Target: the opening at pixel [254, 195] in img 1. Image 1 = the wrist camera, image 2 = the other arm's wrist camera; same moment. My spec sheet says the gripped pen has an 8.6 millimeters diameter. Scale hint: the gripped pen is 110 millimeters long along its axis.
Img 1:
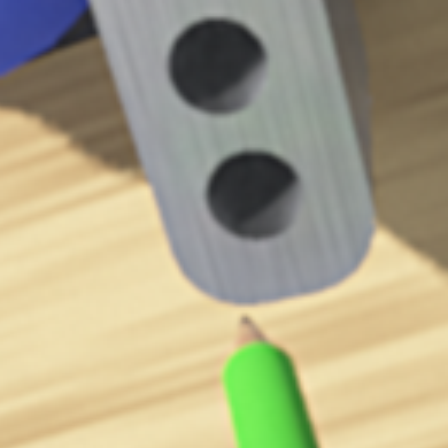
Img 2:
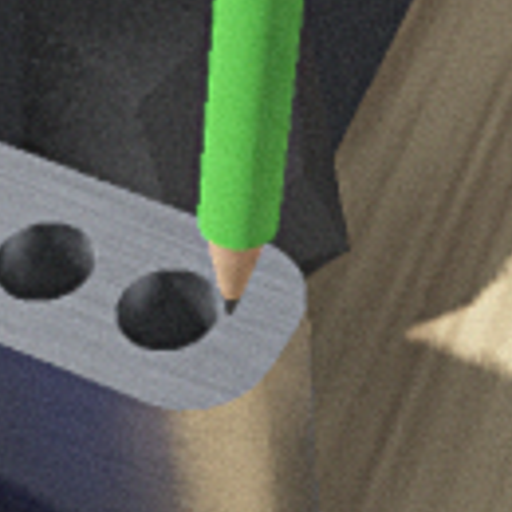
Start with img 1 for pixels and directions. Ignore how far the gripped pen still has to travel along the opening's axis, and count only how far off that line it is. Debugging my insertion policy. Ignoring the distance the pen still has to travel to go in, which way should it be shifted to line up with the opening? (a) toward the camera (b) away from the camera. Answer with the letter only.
a

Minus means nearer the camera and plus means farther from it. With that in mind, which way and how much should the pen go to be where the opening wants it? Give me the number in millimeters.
-12 mm

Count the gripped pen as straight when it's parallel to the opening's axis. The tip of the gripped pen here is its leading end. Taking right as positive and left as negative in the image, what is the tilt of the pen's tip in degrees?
-10.4°

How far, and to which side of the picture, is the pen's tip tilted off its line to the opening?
10.4° to the left

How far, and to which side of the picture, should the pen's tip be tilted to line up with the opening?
10.4° to the right
